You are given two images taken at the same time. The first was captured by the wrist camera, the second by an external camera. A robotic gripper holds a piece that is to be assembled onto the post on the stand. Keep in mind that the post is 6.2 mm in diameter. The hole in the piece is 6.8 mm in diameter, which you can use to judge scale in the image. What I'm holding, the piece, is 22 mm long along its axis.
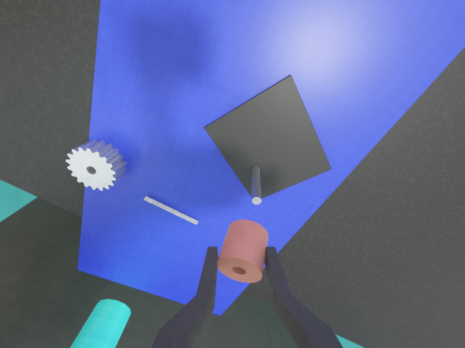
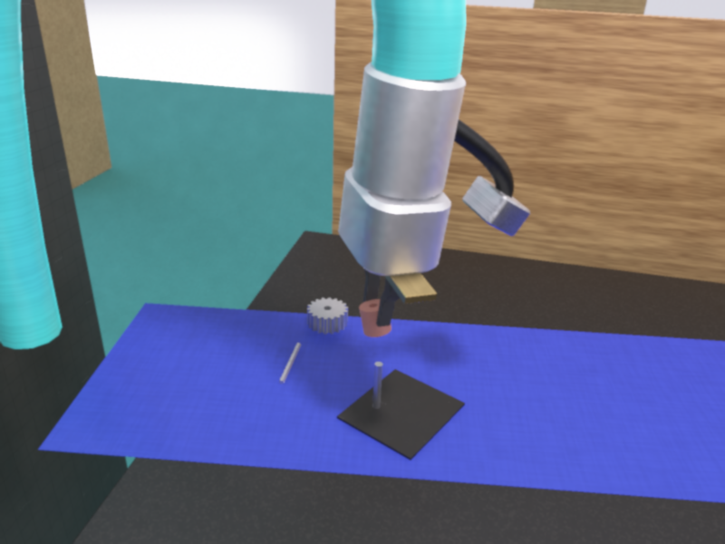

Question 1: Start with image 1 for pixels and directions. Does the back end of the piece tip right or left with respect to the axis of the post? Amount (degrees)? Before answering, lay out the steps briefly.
Leading end at (248, 232)
20 mm back along its center line: (239, 267)
If it were straight, that would be at (247, 264)
The difference has a component of 8.1 px left
At about 2.13 px/mm, that's 8.1 / 2.13 = 3.8 mm
Its back end leans asin(3.8 / 20) = 11° that way, so its leading end points right
=> left, 11 degrees
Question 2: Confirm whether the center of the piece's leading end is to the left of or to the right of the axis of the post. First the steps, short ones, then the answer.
Leading end at (248, 232), post at (256, 200)
Gap along the axis ≈ 28.3 mm
Pushed straight on, it lands at (248, 200)
Its miss has a component of 8.0 px left
Scale that way ≈ 1.51 px/mm
Offset = 8.0 / 1.51 = 5.3 mm
=> left
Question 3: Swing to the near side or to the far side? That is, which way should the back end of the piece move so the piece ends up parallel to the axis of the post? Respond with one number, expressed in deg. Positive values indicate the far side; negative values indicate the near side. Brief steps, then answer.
Leading end at (248, 232)
20 mm back along its center line: (239, 267)
If it were straight, that would be at (247, 264)
The difference has a component of 3.5 px to the far side
At about 1.35 px/mm, that's 3.5 / 1.35 = 2.6 mm
Its back end leans asin(2.6 / 20) = 7° that way, so its leading end points to the near side
=> -7
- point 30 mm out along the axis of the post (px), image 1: (257, 235)
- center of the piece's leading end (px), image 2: (377, 330)
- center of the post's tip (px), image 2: (378, 364)
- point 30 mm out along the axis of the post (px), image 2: (380, 332)
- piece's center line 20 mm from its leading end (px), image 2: (373, 307)
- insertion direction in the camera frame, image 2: [-0.03, 0.88, 0.47]
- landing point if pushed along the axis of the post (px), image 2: (376, 360)
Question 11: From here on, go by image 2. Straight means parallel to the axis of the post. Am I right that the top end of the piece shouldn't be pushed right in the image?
No
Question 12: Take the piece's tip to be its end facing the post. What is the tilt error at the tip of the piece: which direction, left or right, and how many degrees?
Right, 12°
